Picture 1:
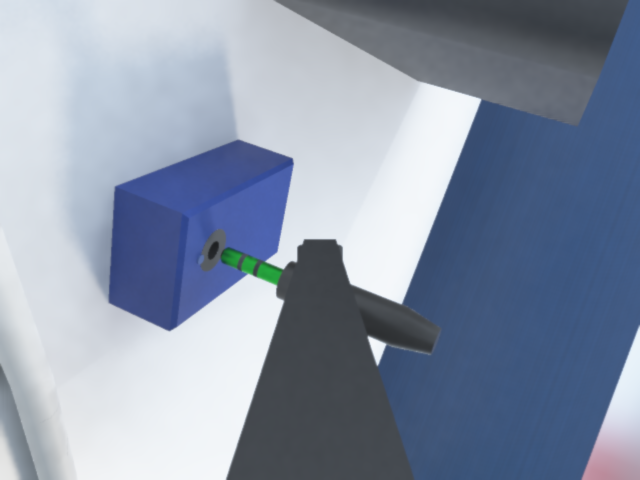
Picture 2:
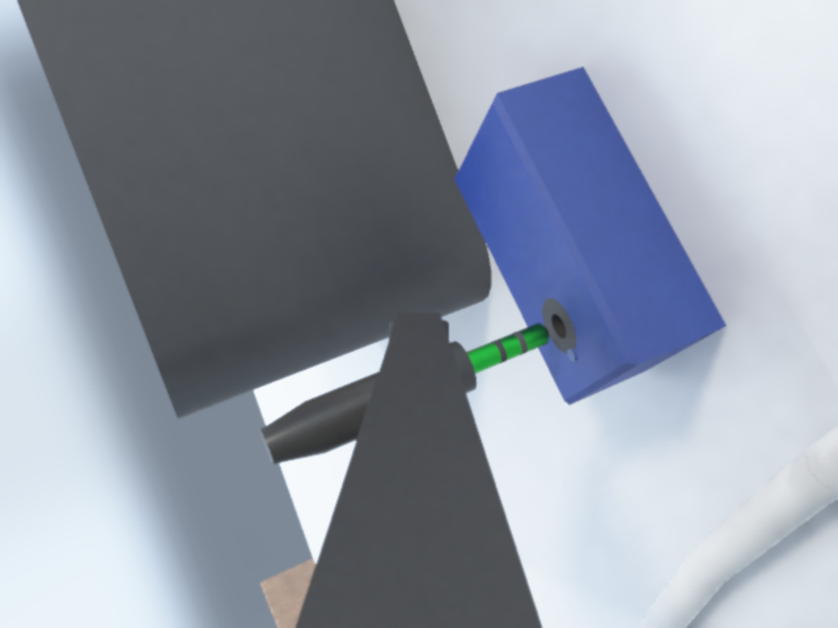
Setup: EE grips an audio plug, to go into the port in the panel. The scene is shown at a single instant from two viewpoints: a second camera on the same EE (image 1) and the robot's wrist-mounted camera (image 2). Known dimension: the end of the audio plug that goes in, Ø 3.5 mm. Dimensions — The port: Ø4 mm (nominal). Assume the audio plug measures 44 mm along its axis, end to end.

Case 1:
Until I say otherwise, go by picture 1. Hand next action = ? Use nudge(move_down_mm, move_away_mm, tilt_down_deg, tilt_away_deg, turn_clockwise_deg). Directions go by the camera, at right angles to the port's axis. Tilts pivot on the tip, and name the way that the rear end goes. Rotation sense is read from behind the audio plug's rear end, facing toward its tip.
nudge(0.1, 0.1, 0, 0, 0)
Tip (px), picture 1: (223, 254)
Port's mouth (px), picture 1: (213, 250)
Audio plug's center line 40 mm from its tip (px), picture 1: (413, 332)
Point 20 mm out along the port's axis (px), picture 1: (302, 286)
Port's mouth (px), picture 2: (558, 326)
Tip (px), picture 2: (545, 332)
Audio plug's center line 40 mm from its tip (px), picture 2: (297, 434)
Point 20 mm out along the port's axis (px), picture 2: (442, 374)
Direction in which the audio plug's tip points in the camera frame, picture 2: [0.89, -0.34, 0.30]
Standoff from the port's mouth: 2 mm
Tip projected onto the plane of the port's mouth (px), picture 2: (558, 326)
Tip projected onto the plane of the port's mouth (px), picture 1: (213, 249)
